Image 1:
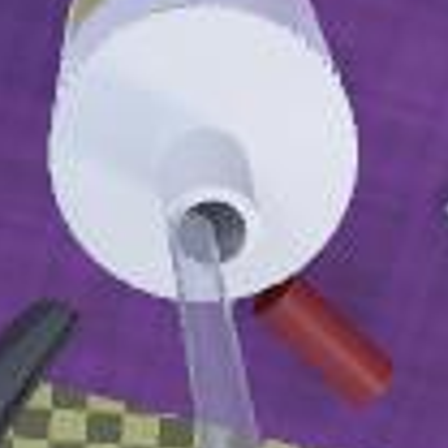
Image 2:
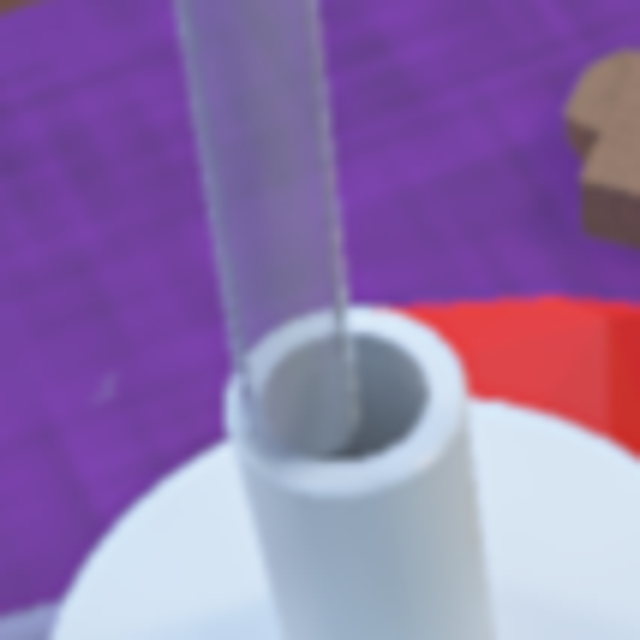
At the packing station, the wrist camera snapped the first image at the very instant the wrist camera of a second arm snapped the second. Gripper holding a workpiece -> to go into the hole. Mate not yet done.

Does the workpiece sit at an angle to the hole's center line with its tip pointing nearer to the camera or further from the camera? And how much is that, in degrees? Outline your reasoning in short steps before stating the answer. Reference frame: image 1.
If it were straight, the workpiece would be seen about 22° from end-on
It's seen about 24° from end-on
Its back end leans 24 - 22 = 2° further from the camera, so its tip points nearer to the camera
Answer: 2 degrees nearer
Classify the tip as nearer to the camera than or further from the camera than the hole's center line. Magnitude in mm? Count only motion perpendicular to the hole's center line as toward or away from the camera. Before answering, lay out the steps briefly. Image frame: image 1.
Image 1: tip at (190, 233), hole at (212, 232)
Image 2: tip at (300, 417), hole at (345, 396)
Let g be the gap along the axis, d the offset away from image 1's camera, and s the offset to the right in image 1
s ≈ -3.6 mm
In image 1 it looks -0.2 mm out along the axis: 0.38 g + 0.93 d + 0.02 s = -0.2
In image 2 it looks -0.9 mm out along the axis: 0.64 g - 0.62 d + 0.46 s = -0.9
Solving: g = 0.8 mm, d = -0.4 mm
Answer: 0.4 mm nearer
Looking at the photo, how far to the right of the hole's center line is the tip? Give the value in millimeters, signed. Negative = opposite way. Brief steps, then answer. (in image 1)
Tip at (190, 233), hole at (212, 232)
Gap along the axis ≈ 0.8 mm
Pushed straight in, it lands at (190, 232)
Its miss has a component of 21.5 px to the left
Scale that way ≈ 5.94 px/mm
Offset = 21.5 / 5.94 = 3.6 mm
Answer: -3.6
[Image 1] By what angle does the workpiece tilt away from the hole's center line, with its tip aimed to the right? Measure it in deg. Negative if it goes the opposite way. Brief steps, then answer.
Tip at (190, 233)
50 mm back along its center line: (217, 376)
If it were straight, that would be at (201, 368)
The difference has a component of 14.8 px to the right
At about 7.12 px/mm, that's 14.8 / 7.12 = 2.1 mm
Its back end leans asin(2.1 / 50) = 2° that way, so its tip points to the left
Answer: -2
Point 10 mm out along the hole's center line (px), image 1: (215, 255)
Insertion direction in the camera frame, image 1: [-0.07, -0.49, 0.87]
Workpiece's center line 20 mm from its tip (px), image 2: (273, 209)
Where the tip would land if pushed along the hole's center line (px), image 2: (302, 424)
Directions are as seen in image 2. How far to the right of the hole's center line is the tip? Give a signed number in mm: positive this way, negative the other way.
-3.2
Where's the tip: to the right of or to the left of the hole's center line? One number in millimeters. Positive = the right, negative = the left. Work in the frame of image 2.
-3.2
